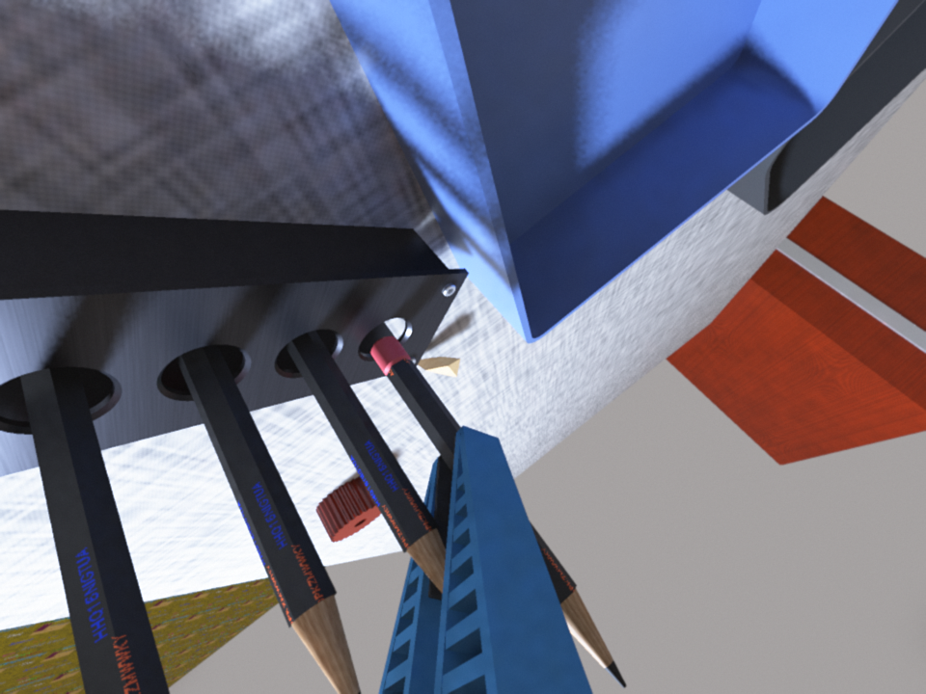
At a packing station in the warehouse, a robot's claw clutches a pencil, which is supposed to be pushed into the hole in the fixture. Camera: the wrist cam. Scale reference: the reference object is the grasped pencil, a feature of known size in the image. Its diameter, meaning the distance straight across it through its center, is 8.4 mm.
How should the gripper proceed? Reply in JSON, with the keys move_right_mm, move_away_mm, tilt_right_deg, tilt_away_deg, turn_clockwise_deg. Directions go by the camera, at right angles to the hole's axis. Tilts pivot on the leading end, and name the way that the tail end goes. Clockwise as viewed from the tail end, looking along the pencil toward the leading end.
{"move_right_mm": 1.4, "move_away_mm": 1.2, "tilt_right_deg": 0, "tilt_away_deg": 0, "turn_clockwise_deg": 0}
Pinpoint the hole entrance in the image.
(385, 340)
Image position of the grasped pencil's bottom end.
(382, 344)
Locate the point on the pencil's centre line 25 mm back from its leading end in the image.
(429, 411)
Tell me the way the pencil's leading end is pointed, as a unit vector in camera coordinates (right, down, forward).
[-0.58, -0.71, 0.40]
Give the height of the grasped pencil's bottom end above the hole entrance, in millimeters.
1.2 mm
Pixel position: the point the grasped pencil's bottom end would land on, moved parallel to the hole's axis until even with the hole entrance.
(380, 341)
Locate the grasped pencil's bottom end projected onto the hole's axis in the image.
(387, 343)
